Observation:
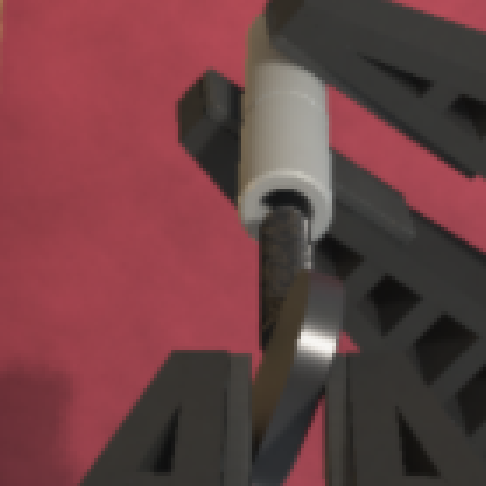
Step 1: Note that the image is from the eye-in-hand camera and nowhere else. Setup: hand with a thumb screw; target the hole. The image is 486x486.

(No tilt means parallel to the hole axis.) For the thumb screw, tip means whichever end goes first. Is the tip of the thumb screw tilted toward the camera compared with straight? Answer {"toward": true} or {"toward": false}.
{"toward": false}
